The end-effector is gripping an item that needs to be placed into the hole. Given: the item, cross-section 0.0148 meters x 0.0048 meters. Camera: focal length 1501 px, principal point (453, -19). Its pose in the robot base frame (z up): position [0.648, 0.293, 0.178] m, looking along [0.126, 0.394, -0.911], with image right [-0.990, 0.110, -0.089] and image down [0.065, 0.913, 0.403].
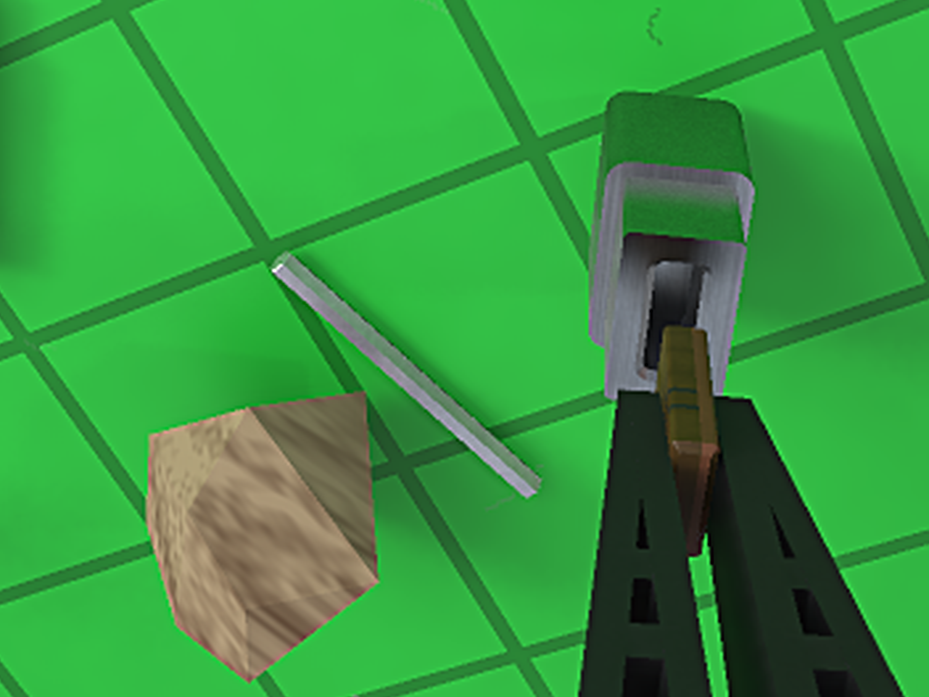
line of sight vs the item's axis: 38°
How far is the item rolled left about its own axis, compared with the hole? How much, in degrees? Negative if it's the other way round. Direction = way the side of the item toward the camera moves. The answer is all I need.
0
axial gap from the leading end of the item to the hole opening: 9.4 mm
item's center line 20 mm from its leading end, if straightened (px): (687, 504)
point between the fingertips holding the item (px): (678, 430)
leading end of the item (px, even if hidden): (677, 376)
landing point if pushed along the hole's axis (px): (673, 324)
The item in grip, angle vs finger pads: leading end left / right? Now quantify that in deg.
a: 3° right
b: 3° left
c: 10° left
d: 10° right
a
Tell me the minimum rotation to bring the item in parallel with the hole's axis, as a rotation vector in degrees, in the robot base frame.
[0, 0, 0]
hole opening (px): (673, 323)
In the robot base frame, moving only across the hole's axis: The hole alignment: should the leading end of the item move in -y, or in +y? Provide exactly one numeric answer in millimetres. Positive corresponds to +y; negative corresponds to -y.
-0.2
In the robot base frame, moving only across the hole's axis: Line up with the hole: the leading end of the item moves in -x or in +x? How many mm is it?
+x, 0.1 mm
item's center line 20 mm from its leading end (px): (687, 504)
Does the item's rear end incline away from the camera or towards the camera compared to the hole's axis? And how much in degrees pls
0°
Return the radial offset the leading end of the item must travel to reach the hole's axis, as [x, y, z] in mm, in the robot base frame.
[0.1, -0.2, 0.0]
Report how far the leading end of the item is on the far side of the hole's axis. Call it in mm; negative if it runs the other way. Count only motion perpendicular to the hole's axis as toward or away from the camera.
0.2
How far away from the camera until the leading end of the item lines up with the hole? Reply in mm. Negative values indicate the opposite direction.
-0.2
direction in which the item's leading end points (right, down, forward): [0.09, -0.40, 0.91]
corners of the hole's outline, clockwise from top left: (656, 265), (705, 270), (689, 379), (641, 374)
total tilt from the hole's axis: 0°
